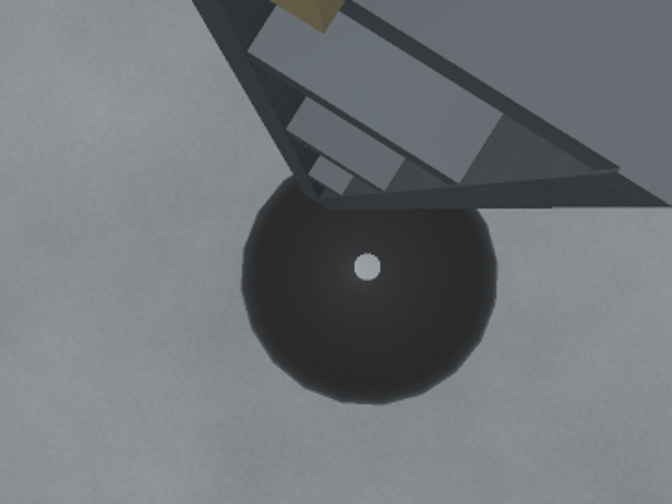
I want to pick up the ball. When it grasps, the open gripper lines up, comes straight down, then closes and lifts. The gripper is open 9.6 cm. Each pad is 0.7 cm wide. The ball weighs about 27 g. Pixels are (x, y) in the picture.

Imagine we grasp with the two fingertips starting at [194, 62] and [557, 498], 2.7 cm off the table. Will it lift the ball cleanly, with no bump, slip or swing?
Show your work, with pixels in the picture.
Way in: clear.
The fingers overlap it by 1.8 cm from their tips.
Width at the pads: 4.2 cm
Once gripped, the pads press on it about 10° from head-on.
Weight: about 27 g
Center of mass: [369, 276], 0.0 cm horizontally from the middle of where it's gripped
The pads can hold that.
Answer: Yes
